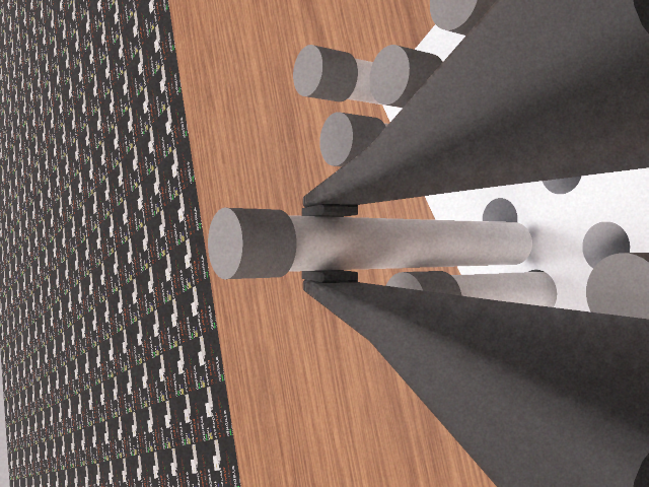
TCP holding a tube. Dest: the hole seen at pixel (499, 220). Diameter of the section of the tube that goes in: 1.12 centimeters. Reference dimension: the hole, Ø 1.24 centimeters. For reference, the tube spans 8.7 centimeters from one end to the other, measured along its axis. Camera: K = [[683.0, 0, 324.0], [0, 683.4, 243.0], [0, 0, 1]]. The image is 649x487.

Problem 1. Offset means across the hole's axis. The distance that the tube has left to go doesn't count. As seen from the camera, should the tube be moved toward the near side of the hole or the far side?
far
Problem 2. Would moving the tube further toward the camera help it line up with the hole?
No
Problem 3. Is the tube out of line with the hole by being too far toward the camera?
Yes
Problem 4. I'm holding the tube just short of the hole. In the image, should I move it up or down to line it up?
up
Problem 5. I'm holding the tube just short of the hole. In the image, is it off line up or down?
down
